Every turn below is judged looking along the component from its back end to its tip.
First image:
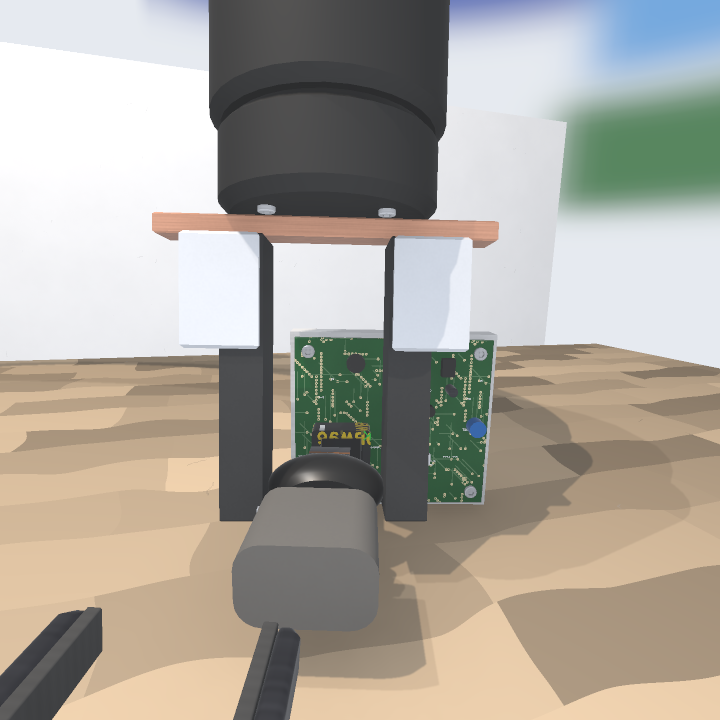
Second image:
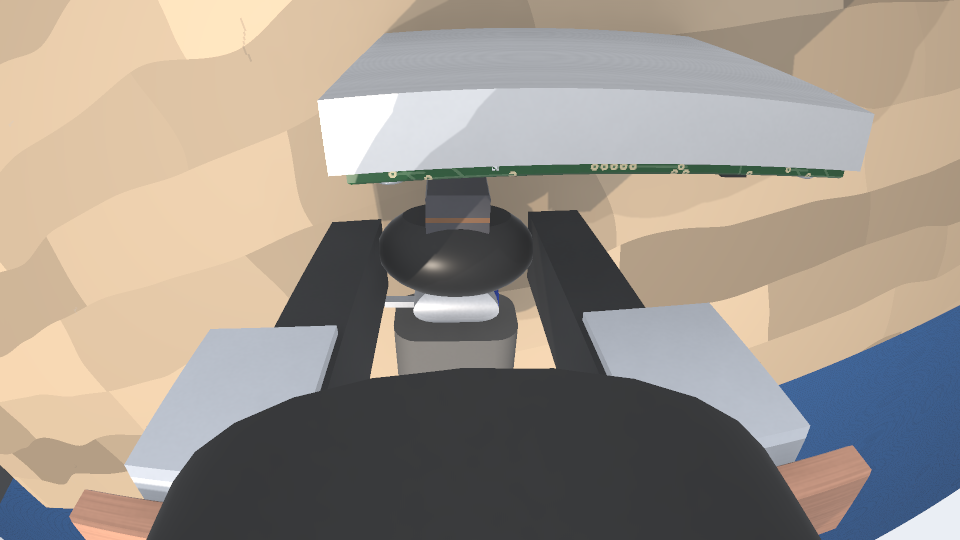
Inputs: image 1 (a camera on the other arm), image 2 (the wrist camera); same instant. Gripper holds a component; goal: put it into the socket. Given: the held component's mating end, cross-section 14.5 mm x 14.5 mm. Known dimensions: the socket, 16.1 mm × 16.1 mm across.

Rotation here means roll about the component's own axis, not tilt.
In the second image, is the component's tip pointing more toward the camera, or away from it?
Toward
